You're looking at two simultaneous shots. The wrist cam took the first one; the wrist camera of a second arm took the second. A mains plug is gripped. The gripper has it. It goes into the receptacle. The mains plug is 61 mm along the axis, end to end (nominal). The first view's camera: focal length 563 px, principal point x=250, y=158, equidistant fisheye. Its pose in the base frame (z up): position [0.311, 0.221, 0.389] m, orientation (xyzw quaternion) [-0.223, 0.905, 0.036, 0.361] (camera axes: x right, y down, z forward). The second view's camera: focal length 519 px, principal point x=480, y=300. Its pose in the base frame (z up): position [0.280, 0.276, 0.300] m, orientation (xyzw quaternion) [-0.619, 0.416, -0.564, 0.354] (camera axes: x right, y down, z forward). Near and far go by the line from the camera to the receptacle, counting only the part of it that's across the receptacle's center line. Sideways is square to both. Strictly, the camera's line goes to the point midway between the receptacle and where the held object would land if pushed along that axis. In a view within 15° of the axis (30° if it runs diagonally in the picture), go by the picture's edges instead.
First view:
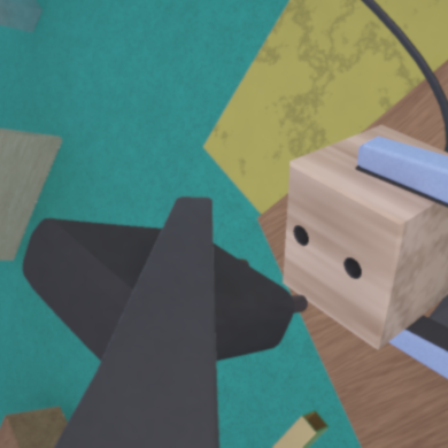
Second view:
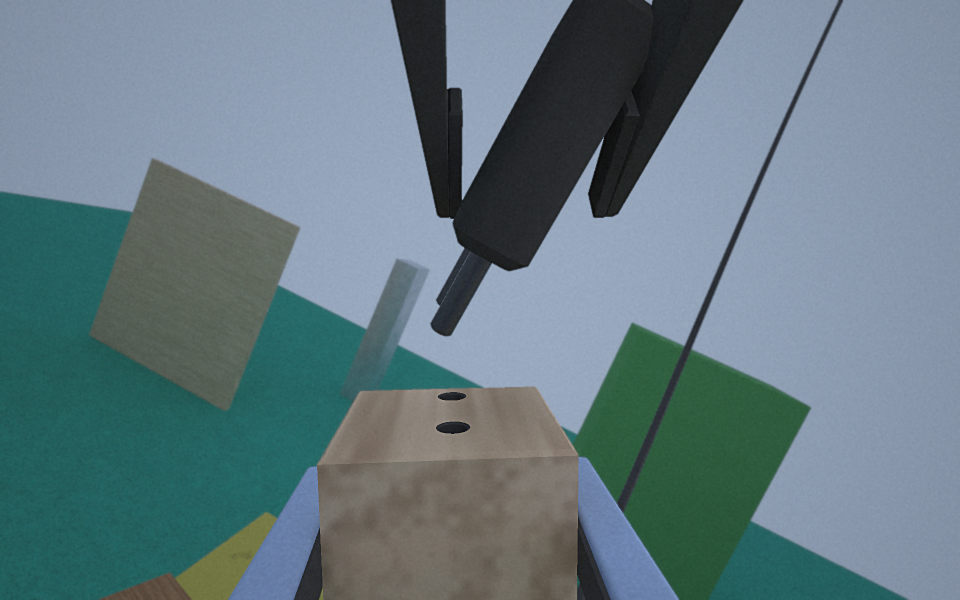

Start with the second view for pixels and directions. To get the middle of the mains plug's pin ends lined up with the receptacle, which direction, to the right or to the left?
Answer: right
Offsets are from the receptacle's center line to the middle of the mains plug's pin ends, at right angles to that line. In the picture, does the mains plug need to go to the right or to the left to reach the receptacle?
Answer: It needs to go to the right.
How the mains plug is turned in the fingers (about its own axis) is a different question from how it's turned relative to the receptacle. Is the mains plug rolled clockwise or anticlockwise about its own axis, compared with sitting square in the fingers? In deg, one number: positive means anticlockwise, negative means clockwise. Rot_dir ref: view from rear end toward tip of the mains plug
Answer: -2
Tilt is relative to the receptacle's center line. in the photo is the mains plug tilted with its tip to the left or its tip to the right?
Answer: left
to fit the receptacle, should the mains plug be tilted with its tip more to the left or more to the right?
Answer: right
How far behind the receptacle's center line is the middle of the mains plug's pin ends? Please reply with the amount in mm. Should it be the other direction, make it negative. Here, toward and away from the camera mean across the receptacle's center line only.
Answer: 0.6
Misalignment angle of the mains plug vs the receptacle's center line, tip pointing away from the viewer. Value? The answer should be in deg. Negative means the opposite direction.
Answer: 8
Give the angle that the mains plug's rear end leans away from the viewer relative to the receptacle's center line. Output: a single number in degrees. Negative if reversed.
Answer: -8
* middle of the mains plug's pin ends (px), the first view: x=271, y=284
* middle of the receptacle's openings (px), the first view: x=326, y=251
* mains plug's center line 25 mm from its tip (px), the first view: x=206, y=288
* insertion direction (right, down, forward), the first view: [0.77, -0.28, 0.58]
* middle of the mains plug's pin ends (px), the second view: x=441, y=317
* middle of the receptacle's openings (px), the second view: x=452, y=410
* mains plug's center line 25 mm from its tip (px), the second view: x=504, y=205
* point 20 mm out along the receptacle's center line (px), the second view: x=450, y=311
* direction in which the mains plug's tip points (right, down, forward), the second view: [-0.49, 0.85, 0.18]
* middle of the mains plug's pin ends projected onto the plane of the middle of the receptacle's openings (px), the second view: x=443, y=409
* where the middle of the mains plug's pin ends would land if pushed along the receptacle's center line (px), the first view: x=323, y=255
